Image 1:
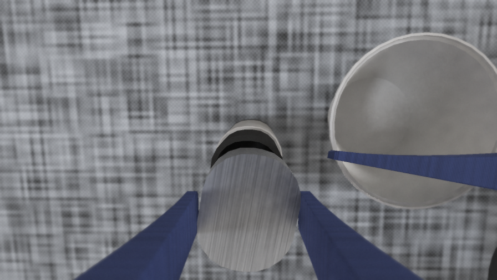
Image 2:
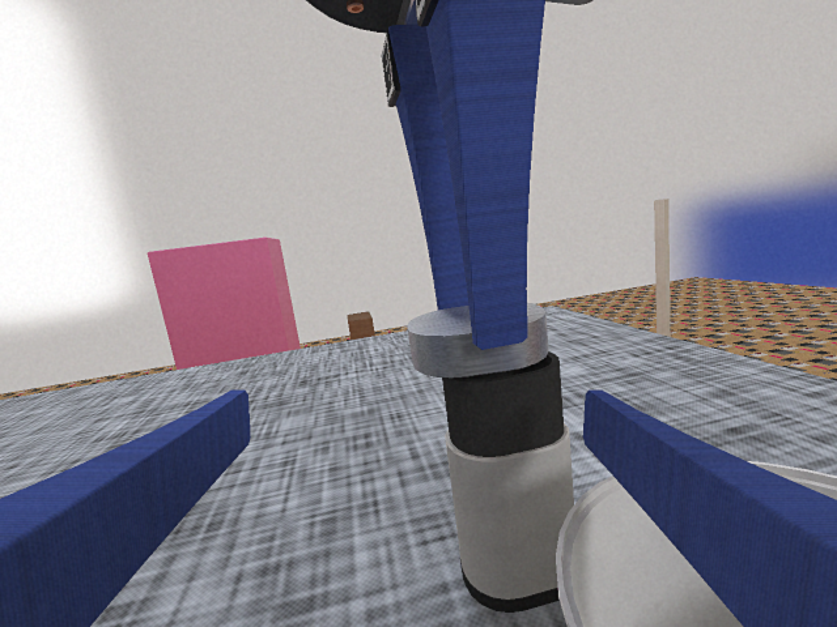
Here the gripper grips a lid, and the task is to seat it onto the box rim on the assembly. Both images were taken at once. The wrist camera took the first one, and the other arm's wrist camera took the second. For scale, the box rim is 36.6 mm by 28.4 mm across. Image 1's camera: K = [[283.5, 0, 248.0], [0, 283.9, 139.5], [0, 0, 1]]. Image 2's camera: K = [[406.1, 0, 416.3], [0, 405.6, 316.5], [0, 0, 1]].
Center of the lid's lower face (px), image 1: (248, 201)
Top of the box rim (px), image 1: (247, 181)
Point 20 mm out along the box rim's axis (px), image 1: (245, 199)
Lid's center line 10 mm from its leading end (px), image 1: (248, 212)
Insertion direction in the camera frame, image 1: [0.03, -0.13, 0.99]
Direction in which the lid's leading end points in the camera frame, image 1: [-0.02, -0.15, 0.99]
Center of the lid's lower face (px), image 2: (478, 354)
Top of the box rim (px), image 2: (498, 362)
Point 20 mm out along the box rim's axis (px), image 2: (492, 301)
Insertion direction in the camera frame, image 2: [0.13, 0.97, 0.19]
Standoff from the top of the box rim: 4.1 mm
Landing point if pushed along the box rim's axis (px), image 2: (479, 366)
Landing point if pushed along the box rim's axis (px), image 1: (248, 197)

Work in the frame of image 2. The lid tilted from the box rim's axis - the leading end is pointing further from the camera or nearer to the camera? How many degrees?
Further, 2.8°

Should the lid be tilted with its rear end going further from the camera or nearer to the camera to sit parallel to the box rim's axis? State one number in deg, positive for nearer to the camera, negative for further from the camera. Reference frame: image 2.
-2.8

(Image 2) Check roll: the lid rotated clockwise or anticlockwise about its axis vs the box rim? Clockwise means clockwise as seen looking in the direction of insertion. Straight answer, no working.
Clockwise

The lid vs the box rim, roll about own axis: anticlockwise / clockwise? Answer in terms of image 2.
Clockwise

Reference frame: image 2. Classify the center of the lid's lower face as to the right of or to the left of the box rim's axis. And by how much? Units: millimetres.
Left, 6.0 mm

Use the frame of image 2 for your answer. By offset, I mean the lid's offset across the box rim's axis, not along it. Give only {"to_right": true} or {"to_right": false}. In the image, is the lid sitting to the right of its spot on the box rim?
{"to_right": false}

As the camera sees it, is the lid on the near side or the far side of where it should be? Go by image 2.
the near side

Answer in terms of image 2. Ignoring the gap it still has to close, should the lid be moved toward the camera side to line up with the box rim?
No

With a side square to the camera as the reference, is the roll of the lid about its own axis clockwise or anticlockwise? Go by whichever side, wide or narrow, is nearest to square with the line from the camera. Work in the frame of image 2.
Anticlockwise

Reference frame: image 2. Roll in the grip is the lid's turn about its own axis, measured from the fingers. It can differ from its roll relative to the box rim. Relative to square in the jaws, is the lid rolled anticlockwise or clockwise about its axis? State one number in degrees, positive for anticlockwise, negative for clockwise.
-10.1
